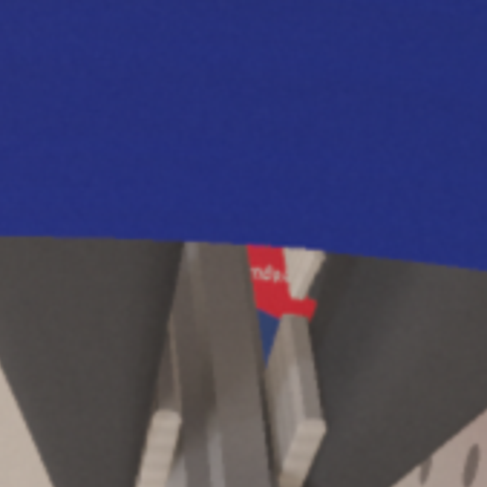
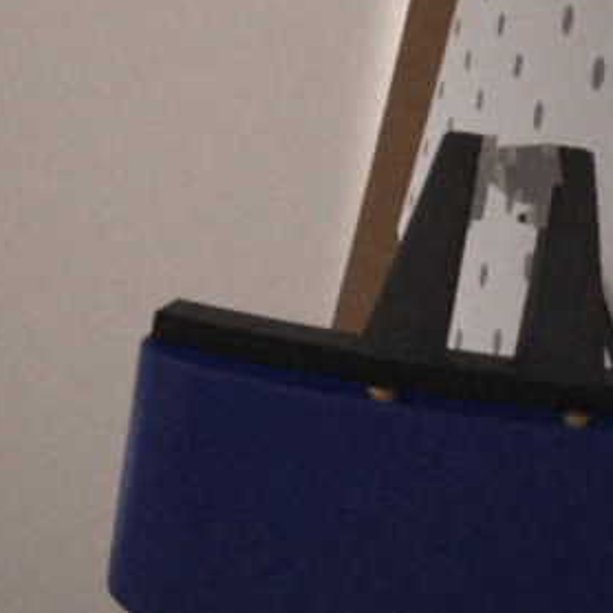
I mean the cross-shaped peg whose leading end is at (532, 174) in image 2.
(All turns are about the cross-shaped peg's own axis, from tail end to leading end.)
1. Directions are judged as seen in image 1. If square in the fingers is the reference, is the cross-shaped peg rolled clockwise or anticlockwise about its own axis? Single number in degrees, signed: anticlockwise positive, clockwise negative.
-16

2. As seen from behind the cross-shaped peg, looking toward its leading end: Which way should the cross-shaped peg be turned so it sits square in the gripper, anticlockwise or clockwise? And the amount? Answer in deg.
16° anticlockwise

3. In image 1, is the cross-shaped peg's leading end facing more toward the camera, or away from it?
Away

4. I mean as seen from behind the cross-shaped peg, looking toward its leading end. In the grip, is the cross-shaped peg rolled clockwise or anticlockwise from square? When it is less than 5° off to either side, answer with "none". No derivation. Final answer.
Clockwise

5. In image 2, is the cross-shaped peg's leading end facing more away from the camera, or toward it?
Toward
